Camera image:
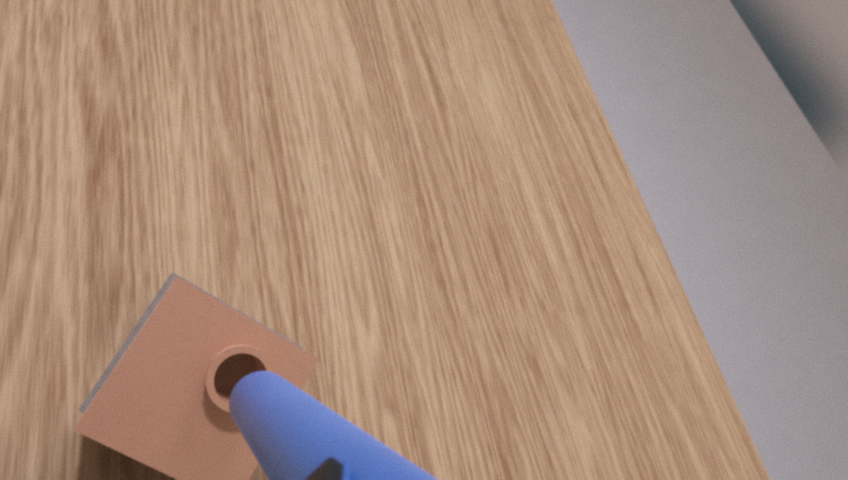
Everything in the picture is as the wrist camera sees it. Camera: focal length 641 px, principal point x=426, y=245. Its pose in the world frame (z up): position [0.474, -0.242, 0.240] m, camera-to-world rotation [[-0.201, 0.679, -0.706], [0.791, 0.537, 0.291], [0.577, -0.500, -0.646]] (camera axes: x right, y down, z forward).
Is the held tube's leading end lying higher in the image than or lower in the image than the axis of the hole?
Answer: lower
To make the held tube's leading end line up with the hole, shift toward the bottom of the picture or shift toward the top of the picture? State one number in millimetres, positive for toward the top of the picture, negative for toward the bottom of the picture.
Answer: 0.9
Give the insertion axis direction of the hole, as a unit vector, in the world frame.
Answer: [-0.52, 0.00, -0.85]
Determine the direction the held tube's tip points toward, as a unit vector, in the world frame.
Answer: [-0.52, 0.00, -0.85]
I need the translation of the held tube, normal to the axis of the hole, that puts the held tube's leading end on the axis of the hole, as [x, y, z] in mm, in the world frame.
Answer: [-0.5, -0.7, 0.3]
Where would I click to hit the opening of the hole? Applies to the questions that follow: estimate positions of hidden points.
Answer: x=241, y=379
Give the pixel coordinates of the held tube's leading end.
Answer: x=260, y=402
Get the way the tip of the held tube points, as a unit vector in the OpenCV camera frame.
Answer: [-0.38, 0.07, 0.92]
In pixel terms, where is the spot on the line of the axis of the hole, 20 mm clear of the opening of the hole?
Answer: x=249, y=388
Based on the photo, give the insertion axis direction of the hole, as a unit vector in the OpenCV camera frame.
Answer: [-0.39, 0.07, 0.92]
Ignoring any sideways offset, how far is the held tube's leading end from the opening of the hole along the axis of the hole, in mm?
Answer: Can't tell exactly when looking along the axis: probably 27 to 49 mm. A side view would help.
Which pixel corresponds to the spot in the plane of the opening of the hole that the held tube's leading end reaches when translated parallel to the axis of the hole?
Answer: x=241, y=382
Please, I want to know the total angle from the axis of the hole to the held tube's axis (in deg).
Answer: 0°
